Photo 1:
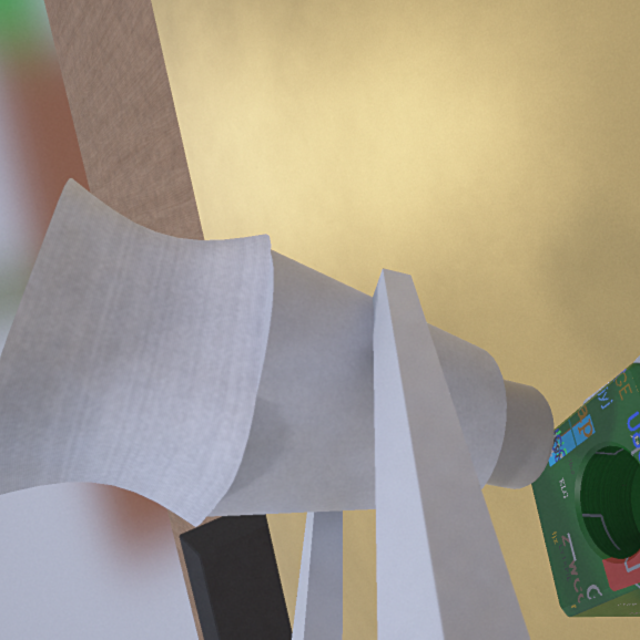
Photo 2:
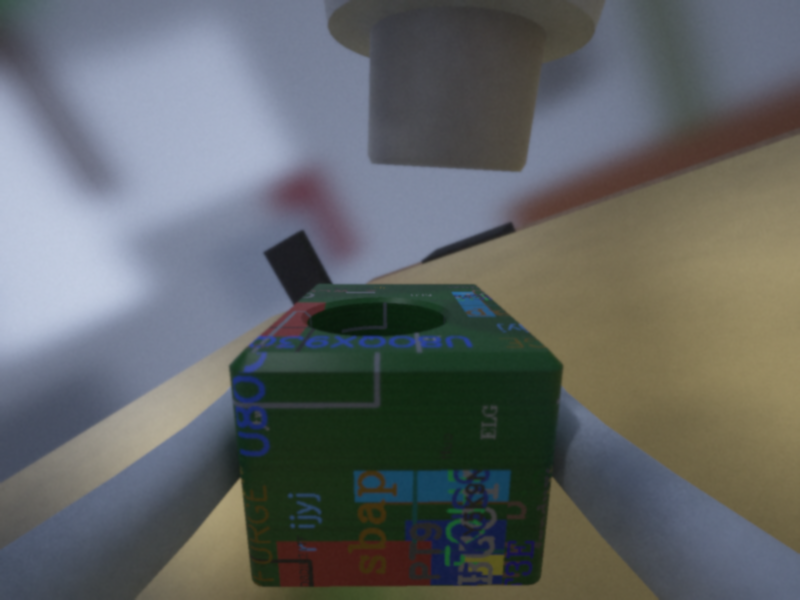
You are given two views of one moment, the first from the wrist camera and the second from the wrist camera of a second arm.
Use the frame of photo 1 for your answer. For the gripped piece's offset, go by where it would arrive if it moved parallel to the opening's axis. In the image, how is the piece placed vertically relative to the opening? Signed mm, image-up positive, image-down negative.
+11.4 mm
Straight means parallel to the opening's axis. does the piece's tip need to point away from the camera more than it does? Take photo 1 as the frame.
no
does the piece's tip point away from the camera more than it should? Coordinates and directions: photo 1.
yes
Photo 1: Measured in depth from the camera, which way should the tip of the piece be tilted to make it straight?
Toward the camera
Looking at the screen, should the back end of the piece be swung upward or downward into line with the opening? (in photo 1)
downward
